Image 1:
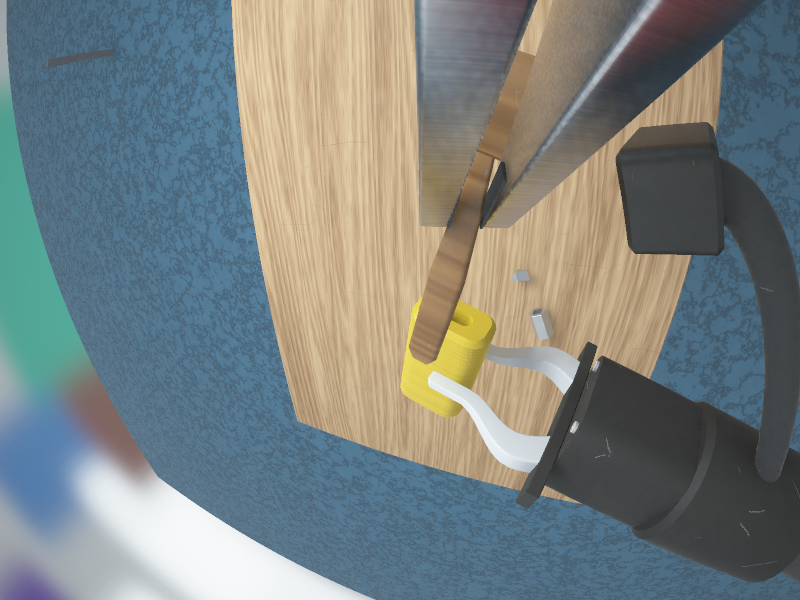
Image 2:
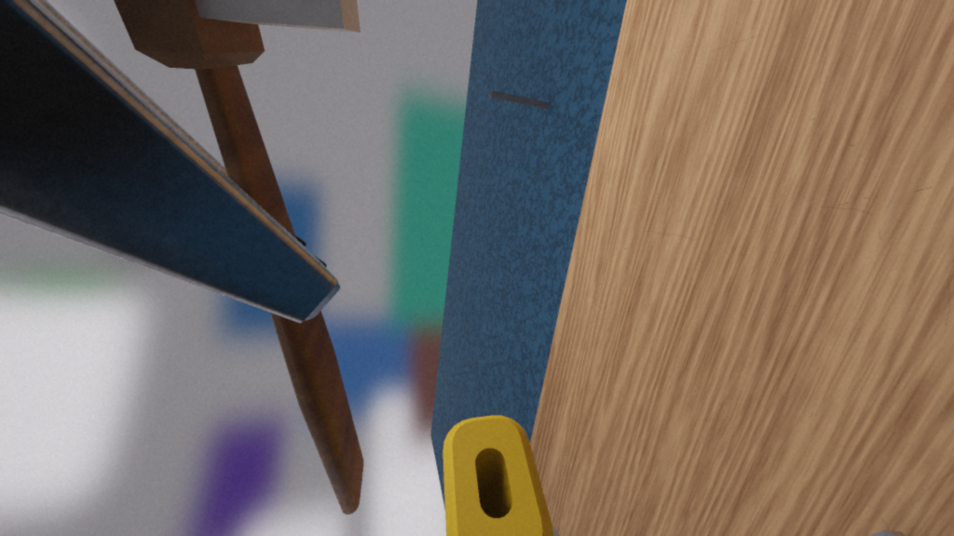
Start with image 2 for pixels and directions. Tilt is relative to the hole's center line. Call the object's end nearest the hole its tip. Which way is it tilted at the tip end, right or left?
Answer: left
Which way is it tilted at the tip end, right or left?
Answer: left
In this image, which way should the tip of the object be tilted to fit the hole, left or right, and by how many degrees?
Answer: Right, 4 degrees
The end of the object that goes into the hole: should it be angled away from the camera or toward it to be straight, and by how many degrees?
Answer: Toward the camera, 4°
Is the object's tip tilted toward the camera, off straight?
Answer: No.
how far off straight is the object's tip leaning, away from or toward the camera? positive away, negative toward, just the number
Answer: +4°
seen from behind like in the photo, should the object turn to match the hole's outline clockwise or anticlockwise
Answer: clockwise
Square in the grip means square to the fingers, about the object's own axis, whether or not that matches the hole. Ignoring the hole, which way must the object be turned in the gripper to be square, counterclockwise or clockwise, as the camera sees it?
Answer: It must be turned counterclockwise in the gripper.
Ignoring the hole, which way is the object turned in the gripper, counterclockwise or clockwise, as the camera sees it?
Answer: It's turned clockwise in the gripper.
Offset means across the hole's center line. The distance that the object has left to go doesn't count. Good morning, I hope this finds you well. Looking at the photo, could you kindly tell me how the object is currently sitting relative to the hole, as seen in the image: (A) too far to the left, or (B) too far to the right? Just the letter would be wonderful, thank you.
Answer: A
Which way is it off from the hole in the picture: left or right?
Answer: Left
